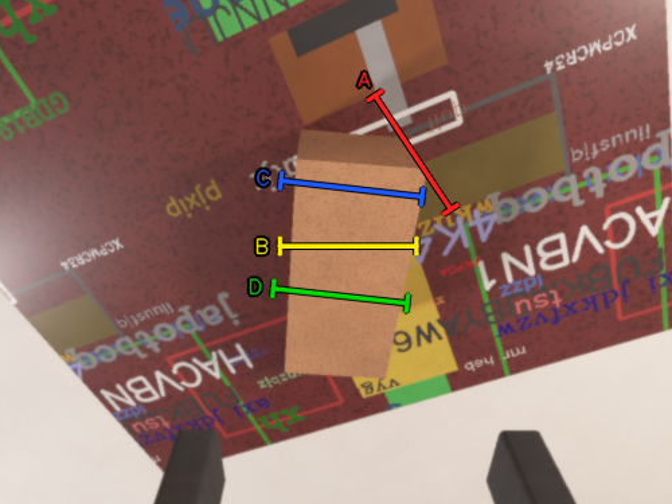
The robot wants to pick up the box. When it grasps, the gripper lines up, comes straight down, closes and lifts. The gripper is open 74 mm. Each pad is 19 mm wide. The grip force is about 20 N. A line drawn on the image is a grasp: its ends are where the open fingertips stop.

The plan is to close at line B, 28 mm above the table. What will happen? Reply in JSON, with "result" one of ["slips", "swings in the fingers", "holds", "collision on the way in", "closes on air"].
{"result": "holds"}
